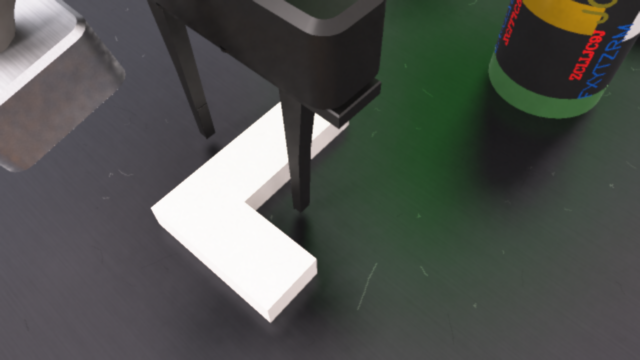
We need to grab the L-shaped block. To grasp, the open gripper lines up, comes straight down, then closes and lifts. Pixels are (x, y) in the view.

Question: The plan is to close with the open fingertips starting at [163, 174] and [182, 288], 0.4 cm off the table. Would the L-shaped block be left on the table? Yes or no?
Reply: Yes
